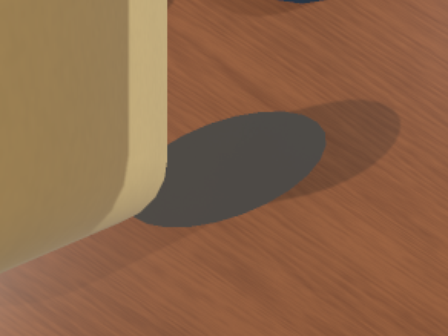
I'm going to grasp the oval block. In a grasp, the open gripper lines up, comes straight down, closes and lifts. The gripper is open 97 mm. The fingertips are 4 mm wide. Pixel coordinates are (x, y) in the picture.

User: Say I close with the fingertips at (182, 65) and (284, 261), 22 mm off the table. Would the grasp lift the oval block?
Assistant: Yes.
